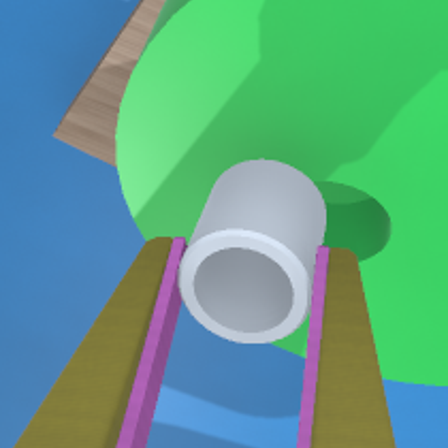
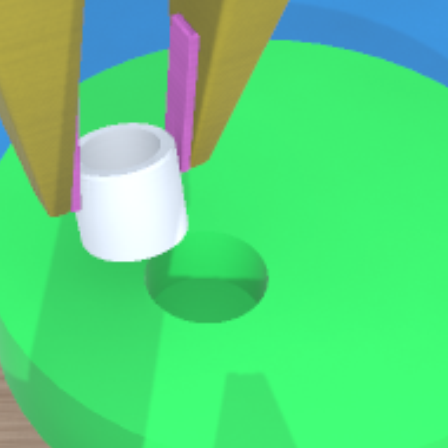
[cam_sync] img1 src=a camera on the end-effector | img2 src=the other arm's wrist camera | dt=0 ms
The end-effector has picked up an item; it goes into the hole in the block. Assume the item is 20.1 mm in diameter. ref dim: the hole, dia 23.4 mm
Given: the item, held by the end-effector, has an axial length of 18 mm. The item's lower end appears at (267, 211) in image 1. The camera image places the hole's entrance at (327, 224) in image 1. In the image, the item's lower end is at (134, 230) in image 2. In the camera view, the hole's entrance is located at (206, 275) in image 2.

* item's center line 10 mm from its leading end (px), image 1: (254, 253)
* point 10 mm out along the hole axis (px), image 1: (321, 275)
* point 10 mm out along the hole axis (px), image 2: (208, 238)
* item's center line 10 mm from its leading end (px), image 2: (126, 184)
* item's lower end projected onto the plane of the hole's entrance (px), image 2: (135, 254)
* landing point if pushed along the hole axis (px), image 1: (273, 179)

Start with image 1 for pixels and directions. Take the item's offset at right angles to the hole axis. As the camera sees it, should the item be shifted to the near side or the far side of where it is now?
the far side

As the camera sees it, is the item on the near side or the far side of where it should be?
the near side

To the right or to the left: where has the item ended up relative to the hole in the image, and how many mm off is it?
To the left, 10.7 mm

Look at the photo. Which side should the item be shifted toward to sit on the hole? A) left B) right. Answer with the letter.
B

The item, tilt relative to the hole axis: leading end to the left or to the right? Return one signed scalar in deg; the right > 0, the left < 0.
4

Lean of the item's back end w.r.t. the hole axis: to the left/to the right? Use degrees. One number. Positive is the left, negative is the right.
4

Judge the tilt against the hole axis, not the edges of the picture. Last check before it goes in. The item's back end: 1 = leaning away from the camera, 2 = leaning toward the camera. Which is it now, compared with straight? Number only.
2

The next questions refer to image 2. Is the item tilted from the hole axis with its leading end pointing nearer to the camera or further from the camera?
nearer

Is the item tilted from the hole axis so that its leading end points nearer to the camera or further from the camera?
nearer
